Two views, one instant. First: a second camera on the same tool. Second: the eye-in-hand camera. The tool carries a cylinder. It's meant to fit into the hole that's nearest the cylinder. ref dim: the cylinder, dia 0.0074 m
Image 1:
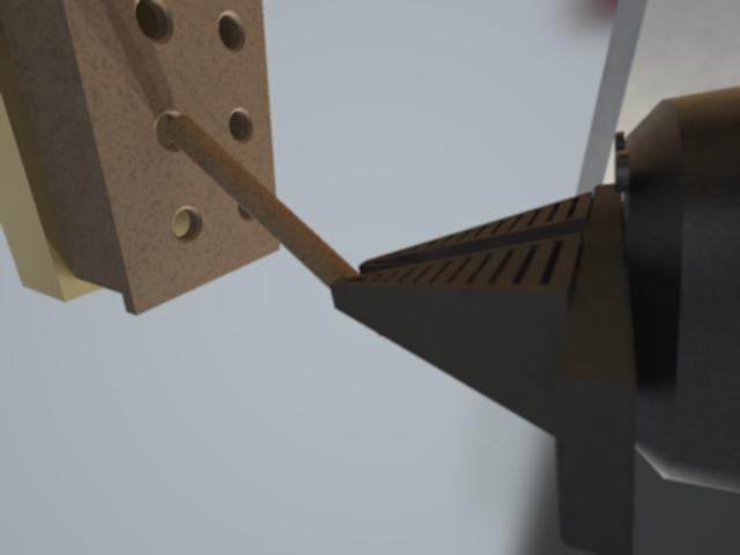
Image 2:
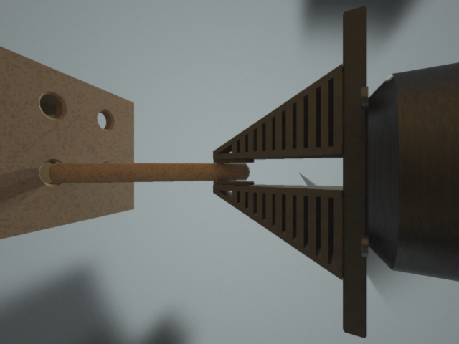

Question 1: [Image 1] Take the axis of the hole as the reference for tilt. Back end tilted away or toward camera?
away

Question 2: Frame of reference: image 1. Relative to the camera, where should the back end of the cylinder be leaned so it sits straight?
Toward the camera

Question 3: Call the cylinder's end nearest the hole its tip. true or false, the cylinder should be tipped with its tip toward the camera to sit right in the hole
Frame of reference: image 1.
false

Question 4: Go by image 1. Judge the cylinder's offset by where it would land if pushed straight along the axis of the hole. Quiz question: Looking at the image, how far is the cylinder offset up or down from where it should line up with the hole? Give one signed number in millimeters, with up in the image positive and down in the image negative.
+2 mm

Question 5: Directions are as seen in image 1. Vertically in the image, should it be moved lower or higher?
Lower

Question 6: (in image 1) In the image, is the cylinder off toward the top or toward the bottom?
Top

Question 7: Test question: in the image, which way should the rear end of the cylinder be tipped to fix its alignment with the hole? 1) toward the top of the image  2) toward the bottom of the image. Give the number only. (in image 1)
1
